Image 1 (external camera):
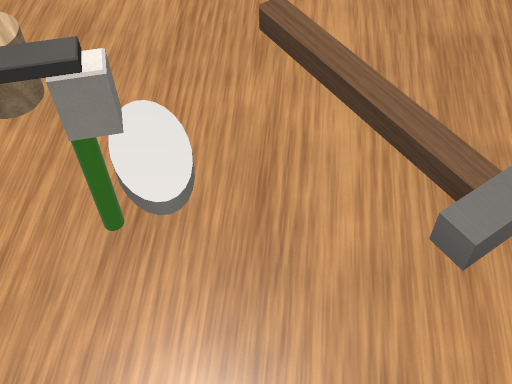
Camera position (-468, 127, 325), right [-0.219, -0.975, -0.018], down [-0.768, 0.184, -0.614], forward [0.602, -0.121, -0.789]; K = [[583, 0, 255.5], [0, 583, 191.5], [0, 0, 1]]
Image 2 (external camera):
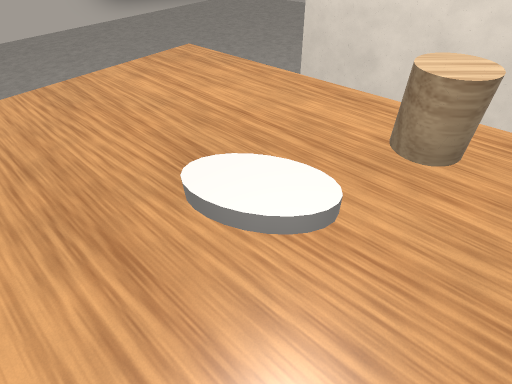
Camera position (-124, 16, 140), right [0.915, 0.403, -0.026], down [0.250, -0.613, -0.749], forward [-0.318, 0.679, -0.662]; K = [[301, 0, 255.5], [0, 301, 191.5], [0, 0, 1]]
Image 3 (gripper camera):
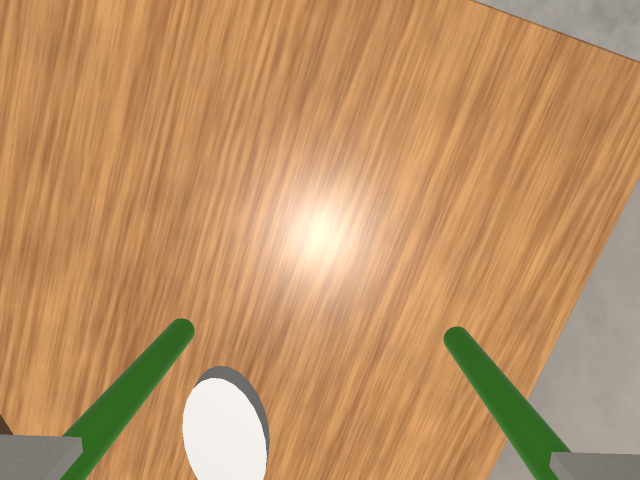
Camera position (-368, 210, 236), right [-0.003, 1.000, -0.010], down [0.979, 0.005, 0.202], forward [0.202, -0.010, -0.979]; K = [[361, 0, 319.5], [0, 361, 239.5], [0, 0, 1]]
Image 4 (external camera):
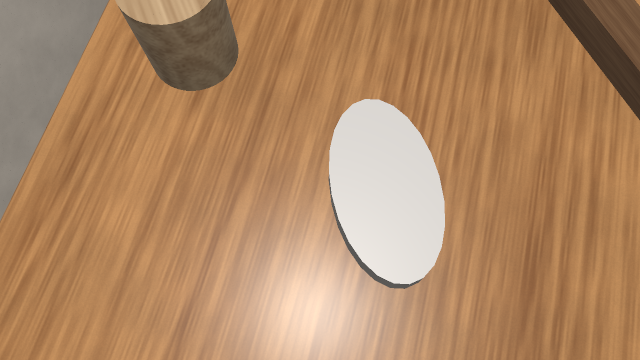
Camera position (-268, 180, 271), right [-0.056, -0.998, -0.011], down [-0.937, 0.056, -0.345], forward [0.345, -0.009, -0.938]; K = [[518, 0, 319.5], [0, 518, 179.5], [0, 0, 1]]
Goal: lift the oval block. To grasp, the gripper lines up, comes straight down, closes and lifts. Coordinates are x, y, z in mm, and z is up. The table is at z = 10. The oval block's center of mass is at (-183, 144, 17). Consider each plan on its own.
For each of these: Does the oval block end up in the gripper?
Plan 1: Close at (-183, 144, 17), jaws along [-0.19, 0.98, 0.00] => Yes.
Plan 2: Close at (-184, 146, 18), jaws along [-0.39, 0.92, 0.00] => Yes.
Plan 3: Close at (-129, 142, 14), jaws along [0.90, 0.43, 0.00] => No.
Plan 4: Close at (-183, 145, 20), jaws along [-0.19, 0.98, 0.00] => Yes.
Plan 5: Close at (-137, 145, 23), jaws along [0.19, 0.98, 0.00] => No.
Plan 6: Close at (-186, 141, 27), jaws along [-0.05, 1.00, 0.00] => No.
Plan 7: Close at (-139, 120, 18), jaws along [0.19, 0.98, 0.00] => No.
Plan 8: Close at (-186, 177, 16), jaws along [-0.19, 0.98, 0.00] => No.
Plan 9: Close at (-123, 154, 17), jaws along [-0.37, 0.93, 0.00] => No.
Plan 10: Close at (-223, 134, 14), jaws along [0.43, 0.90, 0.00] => No.
